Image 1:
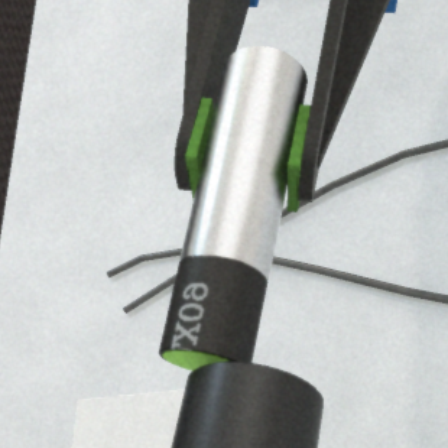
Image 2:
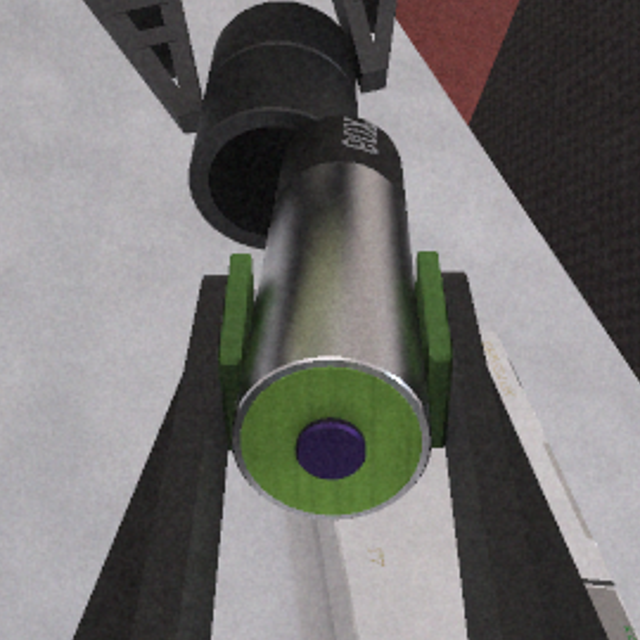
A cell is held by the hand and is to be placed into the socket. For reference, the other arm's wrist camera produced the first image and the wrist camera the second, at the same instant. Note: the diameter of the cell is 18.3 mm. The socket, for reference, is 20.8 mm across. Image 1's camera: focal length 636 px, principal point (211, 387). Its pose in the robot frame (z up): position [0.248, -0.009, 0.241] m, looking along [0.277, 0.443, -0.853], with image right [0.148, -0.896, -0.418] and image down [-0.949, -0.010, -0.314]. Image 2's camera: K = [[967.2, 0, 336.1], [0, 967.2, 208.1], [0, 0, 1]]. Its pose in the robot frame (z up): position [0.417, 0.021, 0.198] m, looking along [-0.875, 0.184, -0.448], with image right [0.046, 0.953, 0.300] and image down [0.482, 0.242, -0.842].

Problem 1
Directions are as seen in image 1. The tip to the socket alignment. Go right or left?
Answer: right

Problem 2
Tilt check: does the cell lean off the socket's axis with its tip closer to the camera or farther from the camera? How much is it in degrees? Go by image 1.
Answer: farther, 11°

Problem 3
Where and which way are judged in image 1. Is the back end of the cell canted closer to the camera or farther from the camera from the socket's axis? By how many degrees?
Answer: closer, 11°

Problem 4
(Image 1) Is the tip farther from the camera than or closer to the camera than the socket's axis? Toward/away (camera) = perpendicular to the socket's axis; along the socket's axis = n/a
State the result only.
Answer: closer

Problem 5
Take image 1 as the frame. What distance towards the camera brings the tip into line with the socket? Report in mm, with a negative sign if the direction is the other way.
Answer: -2.2
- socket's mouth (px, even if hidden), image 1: (254, 392)
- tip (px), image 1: (203, 364)
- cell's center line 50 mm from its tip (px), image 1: (252, 138)
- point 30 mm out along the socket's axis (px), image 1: (278, 264)
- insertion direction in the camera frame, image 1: [-0.20, 0.90, -0.38]
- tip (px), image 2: (341, 171)
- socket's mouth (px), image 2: (275, 183)
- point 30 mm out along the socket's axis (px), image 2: (265, 312)
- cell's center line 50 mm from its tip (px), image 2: (334, 353)
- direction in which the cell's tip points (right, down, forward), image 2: [0.02, -0.41, 0.91]
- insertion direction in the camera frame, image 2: [-0.01, -0.58, 0.81]
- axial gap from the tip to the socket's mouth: 2.6 mm
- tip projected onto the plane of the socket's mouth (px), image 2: (341, 162)
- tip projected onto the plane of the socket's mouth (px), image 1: (201, 376)

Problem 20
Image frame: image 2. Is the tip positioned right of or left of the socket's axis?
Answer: right

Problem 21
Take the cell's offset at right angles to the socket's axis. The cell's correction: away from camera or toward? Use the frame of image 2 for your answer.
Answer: Away from the camera.

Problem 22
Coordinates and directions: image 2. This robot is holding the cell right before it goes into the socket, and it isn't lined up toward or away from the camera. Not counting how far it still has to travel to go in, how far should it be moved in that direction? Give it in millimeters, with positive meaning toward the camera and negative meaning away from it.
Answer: -4.3 mm
